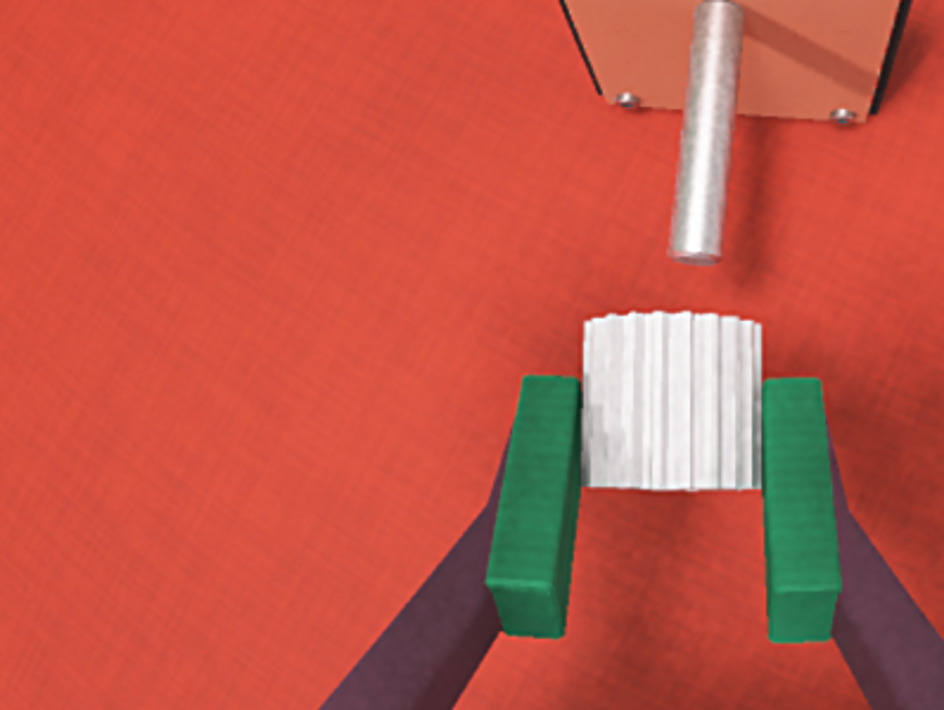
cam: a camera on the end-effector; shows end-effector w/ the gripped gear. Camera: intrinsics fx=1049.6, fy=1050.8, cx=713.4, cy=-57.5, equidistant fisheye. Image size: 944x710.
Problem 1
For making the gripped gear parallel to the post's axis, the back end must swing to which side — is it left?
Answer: yes
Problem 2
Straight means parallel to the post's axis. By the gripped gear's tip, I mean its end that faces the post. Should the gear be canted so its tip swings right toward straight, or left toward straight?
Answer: Right
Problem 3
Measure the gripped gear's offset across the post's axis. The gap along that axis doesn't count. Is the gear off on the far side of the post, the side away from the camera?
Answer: No
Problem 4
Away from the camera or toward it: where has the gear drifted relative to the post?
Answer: Toward it
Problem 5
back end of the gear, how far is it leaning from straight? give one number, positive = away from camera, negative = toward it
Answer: -3°
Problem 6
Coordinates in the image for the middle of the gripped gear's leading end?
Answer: [672, 327]
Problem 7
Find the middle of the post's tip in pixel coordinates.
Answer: [694, 261]
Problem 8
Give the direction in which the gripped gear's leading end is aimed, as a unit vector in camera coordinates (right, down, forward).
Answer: [0.00, -0.86, 0.51]
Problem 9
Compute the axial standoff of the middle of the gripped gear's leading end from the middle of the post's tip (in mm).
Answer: 13.6 mm
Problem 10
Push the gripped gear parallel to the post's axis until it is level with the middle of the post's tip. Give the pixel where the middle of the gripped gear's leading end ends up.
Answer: [683, 226]
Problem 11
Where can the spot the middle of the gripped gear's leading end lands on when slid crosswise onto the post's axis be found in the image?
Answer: [685, 347]
